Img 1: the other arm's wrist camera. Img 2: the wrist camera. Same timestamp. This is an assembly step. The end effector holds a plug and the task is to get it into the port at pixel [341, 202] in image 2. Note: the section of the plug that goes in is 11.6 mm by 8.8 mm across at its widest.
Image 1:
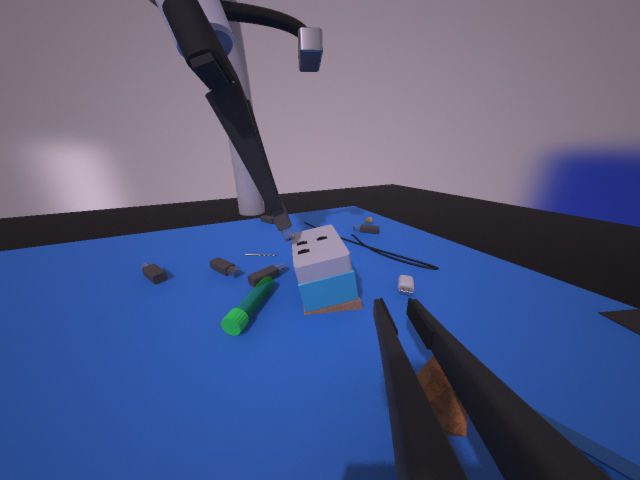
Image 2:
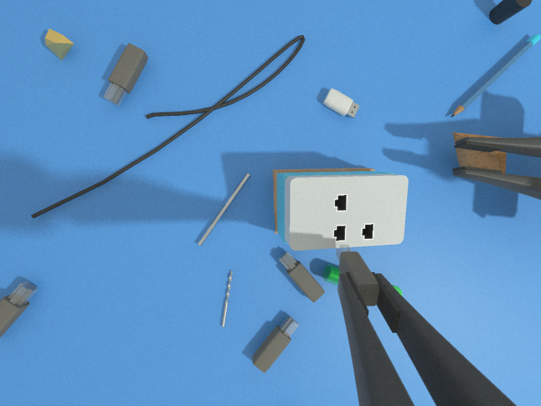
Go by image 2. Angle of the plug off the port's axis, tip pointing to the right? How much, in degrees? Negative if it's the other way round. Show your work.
Tip at (343, 251)
50 mm back along its center line: (365, 292)
If it were straight, that would be at (378, 280)
The difference has a component of 11.6 px to the left
At about 1.59 px/mm, that's 11.6 / 1.59 = 7.3 mm
Its tail end leans asin(7.3 / 50) = 8° that way, so its tip points to the right
Final answer: 8
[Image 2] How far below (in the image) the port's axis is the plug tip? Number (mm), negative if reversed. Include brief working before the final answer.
Tip at (343, 251), port at (341, 202)
Gap along the axis ≈ 7.6 mm
Pushed straight in, it lands at (339, 247)
Its miss has a component of 44.9 px toward the bottom of the picture
Scale that way ≈ 1.23 px/mm
Offset = 44.9 / 1.23 = 36.5 mm
Final answer: 36.5
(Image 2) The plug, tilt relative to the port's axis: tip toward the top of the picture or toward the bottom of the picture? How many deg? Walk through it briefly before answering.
Tip at (343, 251)
50 mm back along its center line: (365, 292)
If it were straight, that would be at (378, 280)
The difference has a component of 11.1 px toward the bottom of the picture
At about 1.58 px/mm, that's 11.1 / 1.58 = 7.0 mm
Its tail end leans asin(7.0 / 50) = 8° that way, so its tip points toward the top of the picture
Final answer: Up, 8°
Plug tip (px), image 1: (290, 239)
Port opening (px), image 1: (321, 238)
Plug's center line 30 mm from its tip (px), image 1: (280, 216)
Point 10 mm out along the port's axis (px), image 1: (320, 230)
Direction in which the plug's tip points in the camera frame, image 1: [0.35, 0.90, 0.26]
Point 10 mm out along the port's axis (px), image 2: (347, 205)
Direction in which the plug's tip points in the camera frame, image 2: [0.00, -0.31, 0.95]
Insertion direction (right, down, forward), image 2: [-0.15, -0.17, 0.97]
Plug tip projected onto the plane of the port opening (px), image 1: (292, 245)
